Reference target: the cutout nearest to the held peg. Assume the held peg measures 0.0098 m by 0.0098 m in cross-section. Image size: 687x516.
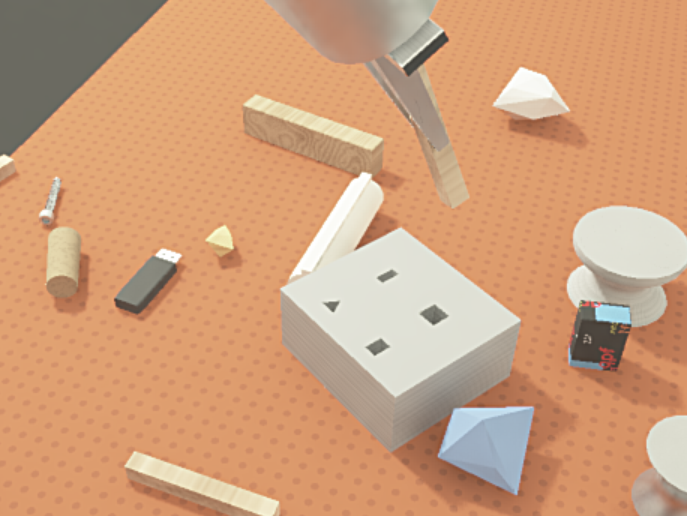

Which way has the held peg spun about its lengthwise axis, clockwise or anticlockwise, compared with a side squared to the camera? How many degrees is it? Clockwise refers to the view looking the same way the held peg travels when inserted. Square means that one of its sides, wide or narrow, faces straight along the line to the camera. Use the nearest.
24° anticlockwise

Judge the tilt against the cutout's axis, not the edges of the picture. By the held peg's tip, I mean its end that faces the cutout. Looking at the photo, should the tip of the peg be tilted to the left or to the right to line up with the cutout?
To the left.

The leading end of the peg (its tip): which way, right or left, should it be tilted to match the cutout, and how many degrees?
Left, 21°

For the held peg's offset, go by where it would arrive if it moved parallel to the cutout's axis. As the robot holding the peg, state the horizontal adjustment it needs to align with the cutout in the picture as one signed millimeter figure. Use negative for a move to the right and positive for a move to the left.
+3.3 mm

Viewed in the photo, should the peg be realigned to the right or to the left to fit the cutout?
Left

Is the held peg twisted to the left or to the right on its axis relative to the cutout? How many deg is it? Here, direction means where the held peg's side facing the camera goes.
8° left

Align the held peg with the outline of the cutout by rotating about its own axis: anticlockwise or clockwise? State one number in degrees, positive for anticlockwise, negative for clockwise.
+8

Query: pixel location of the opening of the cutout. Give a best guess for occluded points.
(434, 314)

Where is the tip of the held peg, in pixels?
(455, 199)

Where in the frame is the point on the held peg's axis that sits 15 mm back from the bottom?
(446, 174)

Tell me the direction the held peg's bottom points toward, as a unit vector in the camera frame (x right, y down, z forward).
[0.36, 0.69, 0.62]

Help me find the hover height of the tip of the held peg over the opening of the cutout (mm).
74.8

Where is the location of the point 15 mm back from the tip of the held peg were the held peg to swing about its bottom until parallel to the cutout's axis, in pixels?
(458, 172)

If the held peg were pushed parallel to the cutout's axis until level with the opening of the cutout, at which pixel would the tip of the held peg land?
(440, 315)

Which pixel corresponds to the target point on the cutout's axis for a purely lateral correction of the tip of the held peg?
(447, 199)
